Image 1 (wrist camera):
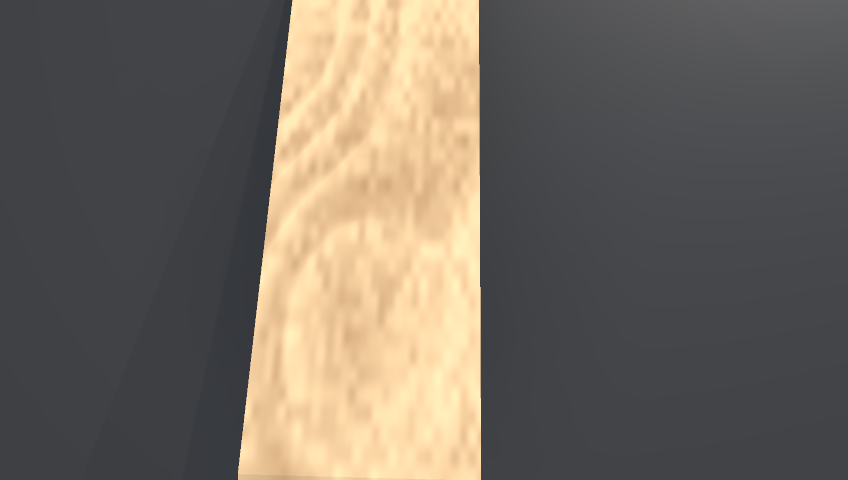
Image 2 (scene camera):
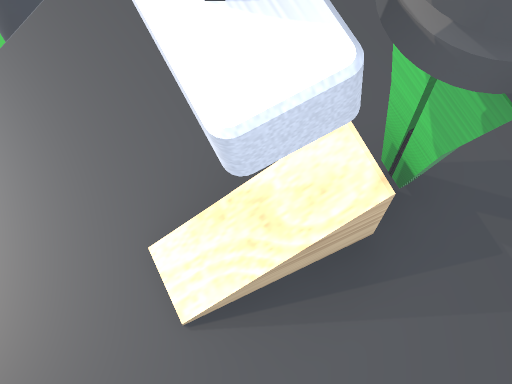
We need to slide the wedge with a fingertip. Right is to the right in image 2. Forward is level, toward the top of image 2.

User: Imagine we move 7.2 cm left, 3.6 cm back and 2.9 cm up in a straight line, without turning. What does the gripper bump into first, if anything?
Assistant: The wedge
